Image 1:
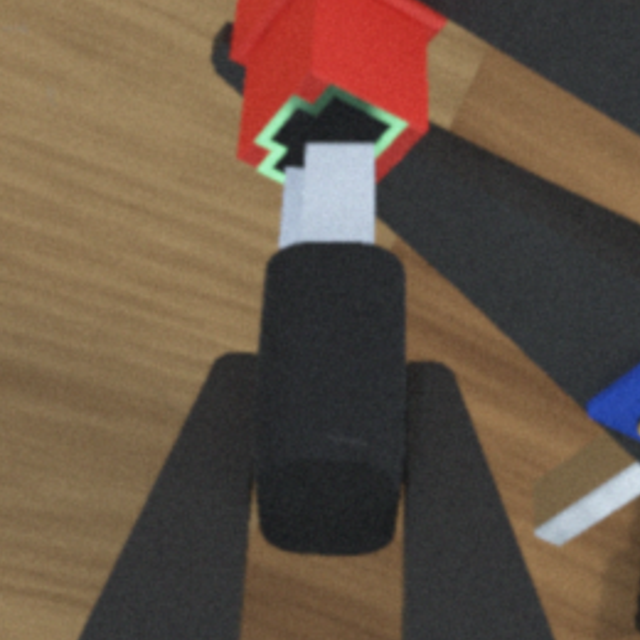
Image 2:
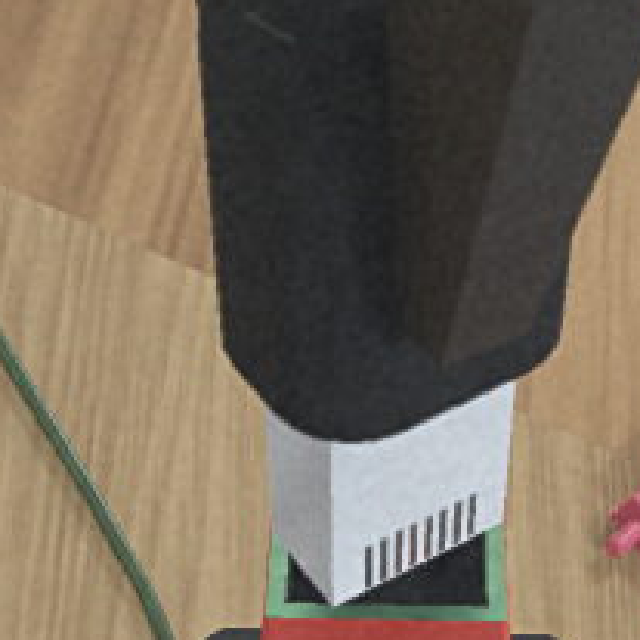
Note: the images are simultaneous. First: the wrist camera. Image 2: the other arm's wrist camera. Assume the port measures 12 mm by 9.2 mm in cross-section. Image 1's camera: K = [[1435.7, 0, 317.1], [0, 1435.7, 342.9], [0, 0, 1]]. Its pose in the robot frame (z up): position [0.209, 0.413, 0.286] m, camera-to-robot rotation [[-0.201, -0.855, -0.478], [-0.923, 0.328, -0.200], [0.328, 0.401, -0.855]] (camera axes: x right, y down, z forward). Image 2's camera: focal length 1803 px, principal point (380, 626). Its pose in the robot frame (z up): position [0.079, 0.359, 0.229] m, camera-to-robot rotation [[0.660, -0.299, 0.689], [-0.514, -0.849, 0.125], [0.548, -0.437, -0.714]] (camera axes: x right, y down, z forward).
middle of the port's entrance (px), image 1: (330, 147)
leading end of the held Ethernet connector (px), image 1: (341, 184)
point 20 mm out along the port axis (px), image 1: (322, 294)
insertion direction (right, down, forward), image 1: [0.04, -0.77, 0.63]
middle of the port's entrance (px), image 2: (387, 559)
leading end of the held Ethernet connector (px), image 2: (387, 529)
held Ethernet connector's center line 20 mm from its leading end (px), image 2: (392, 260)
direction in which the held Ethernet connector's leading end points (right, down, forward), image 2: [-0.01, 0.62, 0.79]
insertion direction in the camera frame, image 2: [-0.01, 0.62, 0.79]
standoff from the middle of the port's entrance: 4.5 mm
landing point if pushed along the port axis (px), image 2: (386, 579)
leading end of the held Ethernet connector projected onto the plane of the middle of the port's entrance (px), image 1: (343, 153)

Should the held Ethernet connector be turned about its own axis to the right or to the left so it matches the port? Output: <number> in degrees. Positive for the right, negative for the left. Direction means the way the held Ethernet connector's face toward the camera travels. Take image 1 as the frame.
34

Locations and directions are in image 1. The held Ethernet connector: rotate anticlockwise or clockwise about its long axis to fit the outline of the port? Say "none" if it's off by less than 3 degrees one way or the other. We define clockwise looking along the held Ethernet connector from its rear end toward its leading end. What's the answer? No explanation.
clockwise

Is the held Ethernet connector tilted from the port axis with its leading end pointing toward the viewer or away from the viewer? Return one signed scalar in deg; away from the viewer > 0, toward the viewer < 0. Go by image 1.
0

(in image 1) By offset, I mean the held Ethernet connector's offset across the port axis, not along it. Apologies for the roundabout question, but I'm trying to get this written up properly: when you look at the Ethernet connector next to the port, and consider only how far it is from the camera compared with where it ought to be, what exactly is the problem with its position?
It's too far from the camera

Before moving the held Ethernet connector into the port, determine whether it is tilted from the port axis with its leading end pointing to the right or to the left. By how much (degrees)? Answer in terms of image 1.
0 degrees
